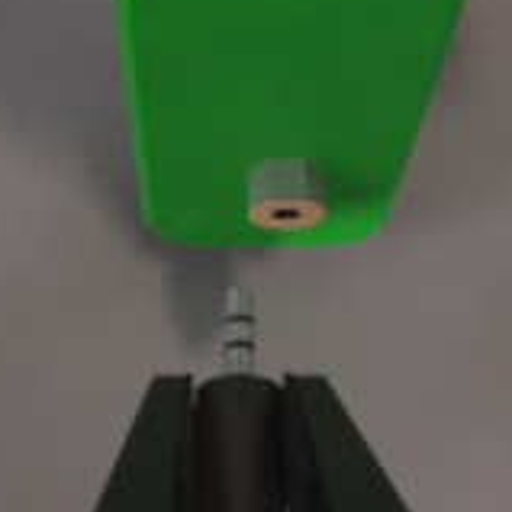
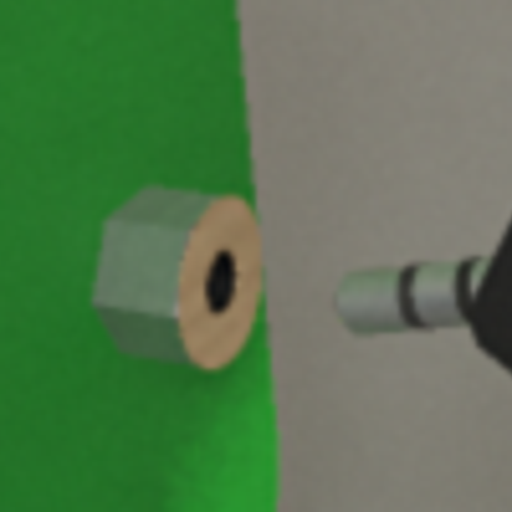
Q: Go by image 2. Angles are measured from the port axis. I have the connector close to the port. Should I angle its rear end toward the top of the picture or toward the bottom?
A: Bottom
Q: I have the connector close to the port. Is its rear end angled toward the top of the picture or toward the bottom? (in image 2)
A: Top
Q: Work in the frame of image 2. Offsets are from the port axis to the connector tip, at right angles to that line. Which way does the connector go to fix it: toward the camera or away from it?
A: Away from the camera, 6.9 mm.
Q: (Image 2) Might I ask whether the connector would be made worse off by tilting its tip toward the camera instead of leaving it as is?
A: No
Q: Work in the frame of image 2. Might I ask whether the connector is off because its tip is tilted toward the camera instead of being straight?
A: No
